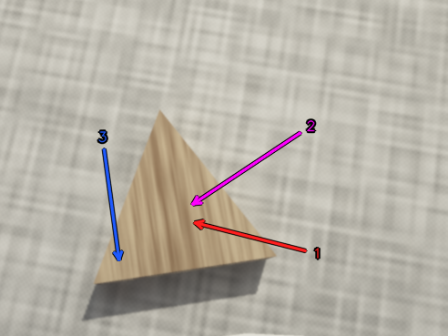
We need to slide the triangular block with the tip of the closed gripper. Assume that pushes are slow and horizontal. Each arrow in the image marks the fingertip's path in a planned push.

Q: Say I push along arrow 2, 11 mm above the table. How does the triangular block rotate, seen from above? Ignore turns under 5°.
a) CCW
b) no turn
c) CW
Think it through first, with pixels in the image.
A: The push goes from (300, 133) to (193, 203).
In the image, it goes mostly left.
The center of mass is at (175, 217).
The push's line passes through the center of mass.
Pushing left, through the center of mass, slides it with almost no turn.
Answer: b
